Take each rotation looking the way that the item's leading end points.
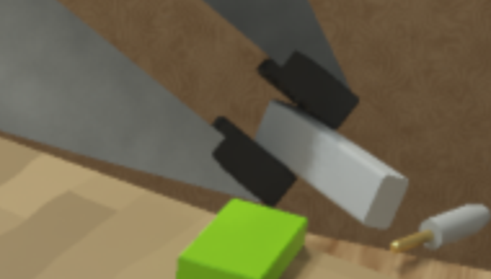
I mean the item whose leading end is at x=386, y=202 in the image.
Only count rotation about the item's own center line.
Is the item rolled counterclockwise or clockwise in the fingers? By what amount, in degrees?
21 deg clockwise
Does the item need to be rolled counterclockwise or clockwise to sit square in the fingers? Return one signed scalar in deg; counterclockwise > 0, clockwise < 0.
21
